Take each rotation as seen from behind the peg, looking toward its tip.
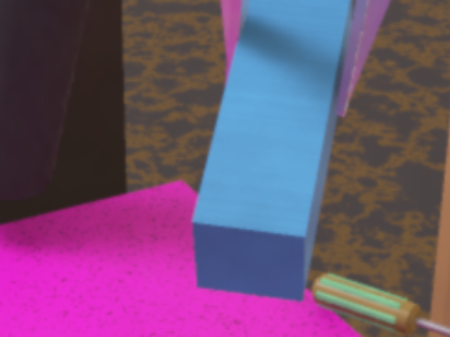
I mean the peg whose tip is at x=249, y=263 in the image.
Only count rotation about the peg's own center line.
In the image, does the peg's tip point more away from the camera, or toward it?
Toward
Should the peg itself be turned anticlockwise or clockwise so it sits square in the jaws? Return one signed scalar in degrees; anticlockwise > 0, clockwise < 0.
+4.8
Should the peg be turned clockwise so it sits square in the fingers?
No
